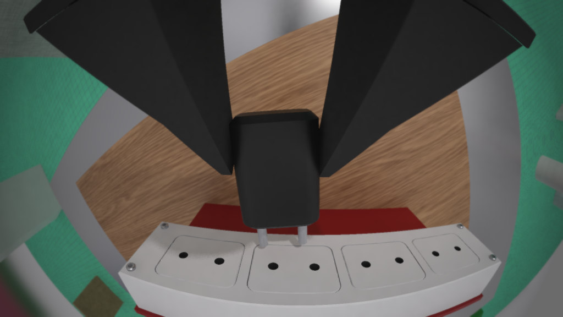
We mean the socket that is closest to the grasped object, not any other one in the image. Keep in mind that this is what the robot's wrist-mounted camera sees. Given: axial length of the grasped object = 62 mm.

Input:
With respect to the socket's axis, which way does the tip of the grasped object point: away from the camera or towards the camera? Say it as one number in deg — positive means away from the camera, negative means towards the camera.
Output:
1
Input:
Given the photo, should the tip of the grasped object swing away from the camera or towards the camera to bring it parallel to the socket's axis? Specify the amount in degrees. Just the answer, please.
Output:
towards, 1°
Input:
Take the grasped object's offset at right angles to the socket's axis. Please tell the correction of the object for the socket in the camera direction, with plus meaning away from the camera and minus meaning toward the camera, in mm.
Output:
-11 mm
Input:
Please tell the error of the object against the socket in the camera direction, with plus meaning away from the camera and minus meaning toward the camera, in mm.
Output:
+11 mm
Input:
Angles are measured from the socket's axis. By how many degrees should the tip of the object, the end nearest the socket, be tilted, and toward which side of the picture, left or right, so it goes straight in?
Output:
5° to the left
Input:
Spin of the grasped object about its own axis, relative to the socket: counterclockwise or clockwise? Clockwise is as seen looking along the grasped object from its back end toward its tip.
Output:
counterclockwise
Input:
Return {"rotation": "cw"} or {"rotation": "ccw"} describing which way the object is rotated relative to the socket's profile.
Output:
{"rotation": "ccw"}
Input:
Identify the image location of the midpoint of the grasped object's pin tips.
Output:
[283, 243]
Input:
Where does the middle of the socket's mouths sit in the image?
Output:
[294, 266]
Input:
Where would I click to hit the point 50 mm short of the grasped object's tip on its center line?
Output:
[275, 143]
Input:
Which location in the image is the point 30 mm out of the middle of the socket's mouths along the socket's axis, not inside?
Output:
[298, 212]
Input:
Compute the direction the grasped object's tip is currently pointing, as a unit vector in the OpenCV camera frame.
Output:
[0.06, 0.95, 0.30]
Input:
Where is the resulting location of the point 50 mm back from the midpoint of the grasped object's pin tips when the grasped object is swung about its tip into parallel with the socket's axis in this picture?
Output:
[287, 142]
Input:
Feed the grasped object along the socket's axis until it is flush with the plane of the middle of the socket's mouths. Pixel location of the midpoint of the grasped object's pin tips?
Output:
[283, 250]
